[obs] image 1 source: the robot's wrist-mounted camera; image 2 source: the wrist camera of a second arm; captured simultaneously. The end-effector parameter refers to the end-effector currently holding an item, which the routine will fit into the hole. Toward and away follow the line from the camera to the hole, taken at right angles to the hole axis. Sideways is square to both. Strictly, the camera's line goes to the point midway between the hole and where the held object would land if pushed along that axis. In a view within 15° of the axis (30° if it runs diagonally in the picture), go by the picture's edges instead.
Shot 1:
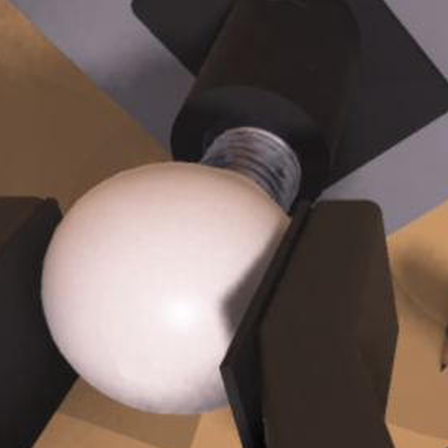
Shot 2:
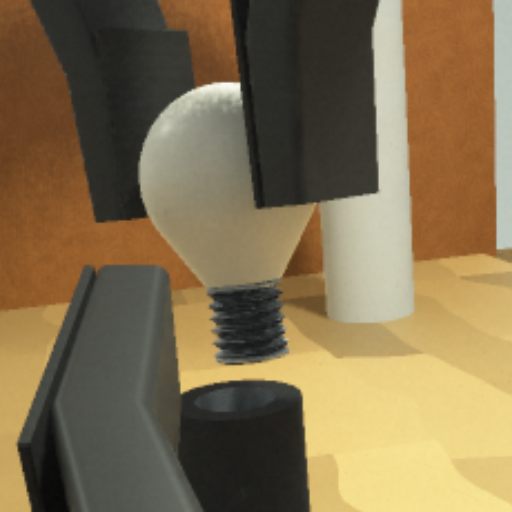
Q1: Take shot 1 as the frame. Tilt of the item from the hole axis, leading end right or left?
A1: right

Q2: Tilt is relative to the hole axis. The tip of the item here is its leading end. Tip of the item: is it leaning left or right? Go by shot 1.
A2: Right.

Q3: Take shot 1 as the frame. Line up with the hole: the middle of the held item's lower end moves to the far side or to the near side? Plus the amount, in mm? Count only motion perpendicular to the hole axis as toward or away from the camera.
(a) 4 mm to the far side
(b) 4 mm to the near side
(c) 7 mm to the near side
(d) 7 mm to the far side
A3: a

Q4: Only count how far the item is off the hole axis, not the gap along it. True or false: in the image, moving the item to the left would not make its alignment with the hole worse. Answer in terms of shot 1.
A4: True

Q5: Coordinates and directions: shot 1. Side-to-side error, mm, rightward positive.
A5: 1 mm
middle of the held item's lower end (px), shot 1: [256, 166]
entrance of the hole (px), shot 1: [251, 156]
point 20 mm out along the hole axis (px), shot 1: [224, 227]
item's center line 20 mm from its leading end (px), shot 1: [214, 237]
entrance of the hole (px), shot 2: [235, 398]
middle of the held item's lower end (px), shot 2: [252, 357]
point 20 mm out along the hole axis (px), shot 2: [225, 291]
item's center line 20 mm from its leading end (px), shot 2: [238, 247]
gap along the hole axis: 8 mm
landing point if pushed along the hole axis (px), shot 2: [256, 397]
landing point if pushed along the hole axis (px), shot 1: [265, 141]

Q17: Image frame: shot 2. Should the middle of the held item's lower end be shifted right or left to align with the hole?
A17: left

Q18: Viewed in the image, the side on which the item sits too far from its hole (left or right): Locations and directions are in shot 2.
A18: Right
